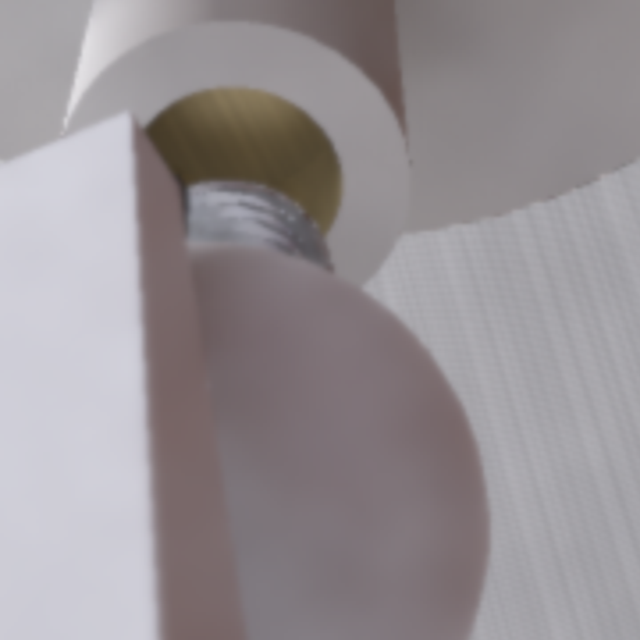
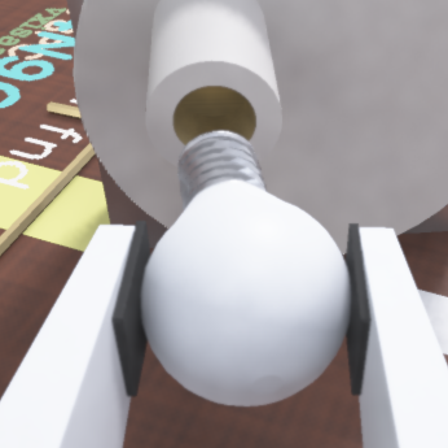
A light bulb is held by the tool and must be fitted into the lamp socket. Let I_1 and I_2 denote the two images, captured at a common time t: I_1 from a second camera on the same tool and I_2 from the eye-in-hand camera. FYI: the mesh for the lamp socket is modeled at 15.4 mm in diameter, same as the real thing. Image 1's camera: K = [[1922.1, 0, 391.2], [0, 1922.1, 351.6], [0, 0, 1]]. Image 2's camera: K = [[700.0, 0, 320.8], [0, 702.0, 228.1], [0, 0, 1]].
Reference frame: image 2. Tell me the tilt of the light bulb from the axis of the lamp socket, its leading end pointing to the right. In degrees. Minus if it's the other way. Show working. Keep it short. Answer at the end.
Leading end at [217, 162]
30 mm back along its center line: [246, 291]
If it were straight, that would be at [223, 288]
The difference has a component of 22.2 px to the right
At about 7.13 px/mm, that's 22.2 / 7.13 = 3.1 mm
Its back end leans asin(3.1 / 30) = 6° that way, so its leading end points to the left
Final answer: -6
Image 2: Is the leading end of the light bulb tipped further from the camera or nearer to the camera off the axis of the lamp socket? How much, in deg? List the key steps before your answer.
If it were straight, the light bulb would be seen about 36° from end-on
It's seen about 39° from end-on
Its back end leans 39 - 36 = 3° further from the camera, so its leading end points nearer to the camera
Final answer: Nearer, 3°
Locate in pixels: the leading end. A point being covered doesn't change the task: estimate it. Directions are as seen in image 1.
[230, 274]
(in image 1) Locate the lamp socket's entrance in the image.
[235, 185]
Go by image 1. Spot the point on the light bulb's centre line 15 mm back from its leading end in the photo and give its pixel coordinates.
[219, 379]
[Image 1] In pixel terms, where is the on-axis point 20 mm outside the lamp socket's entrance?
[225, 337]
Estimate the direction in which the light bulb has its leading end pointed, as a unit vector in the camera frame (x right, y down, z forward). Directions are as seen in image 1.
[-0.03, -0.45, 0.89]
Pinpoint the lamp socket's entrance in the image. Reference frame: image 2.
[214, 122]
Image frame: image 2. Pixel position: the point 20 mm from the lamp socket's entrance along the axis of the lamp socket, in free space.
[218, 189]
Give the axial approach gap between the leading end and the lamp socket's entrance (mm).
12.4 mm
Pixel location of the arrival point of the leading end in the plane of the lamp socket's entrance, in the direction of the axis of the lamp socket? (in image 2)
[215, 122]
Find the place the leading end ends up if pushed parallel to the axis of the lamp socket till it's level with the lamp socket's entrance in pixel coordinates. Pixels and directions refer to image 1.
[236, 184]
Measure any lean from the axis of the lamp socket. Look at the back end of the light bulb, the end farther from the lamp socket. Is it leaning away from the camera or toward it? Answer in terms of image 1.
Toward it
